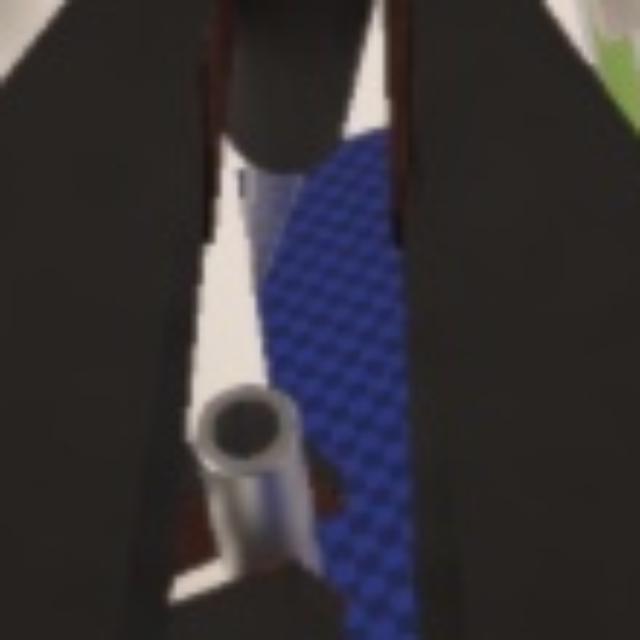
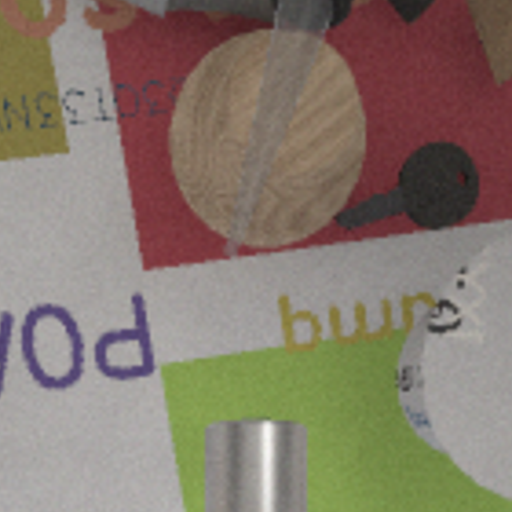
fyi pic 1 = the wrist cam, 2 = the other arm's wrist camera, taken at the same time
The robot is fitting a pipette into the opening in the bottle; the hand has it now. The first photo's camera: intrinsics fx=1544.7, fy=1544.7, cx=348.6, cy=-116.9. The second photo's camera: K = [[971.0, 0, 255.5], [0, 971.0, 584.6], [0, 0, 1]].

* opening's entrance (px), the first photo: (245, 427)
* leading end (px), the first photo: (255, 284)
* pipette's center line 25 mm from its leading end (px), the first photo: (272, 186)
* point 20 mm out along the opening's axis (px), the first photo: (225, 325)
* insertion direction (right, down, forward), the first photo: [0.08, 0.80, 0.60]
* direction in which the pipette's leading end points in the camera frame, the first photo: [-0.12, 0.61, 0.79]
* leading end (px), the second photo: (230, 255)
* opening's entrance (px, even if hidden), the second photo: (255, 426)
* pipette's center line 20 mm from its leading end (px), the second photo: (271, 120)
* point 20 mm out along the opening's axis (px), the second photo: (255, 266)
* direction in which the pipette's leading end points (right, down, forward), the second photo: [-0.27, 0.95, -0.16]
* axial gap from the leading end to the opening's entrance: 23 mm
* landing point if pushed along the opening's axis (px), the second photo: (230, 430)
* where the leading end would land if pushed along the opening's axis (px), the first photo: (275, 401)
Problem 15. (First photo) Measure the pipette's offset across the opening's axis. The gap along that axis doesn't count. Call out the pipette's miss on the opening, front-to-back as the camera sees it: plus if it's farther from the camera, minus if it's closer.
+3 mm
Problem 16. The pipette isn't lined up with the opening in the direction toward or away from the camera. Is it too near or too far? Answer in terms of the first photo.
Too far
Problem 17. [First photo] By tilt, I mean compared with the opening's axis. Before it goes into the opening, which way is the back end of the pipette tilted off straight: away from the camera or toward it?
The back end is tilted 17.5° toward the camera.
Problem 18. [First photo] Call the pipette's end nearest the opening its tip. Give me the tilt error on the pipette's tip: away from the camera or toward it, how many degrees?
Away from the camera, 17.5°
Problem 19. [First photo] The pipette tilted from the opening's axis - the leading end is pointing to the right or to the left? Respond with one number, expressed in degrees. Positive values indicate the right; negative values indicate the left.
-7.6
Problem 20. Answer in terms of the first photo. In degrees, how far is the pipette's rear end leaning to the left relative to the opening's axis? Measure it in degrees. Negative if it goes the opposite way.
-7.6
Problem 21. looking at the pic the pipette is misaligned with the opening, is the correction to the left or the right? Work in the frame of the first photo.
to the left
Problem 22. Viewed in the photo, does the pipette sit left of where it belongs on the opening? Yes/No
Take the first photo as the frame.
No
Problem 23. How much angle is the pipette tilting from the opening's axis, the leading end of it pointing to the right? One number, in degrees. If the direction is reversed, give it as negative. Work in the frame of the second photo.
-15.8
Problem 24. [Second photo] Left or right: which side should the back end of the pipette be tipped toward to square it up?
Left
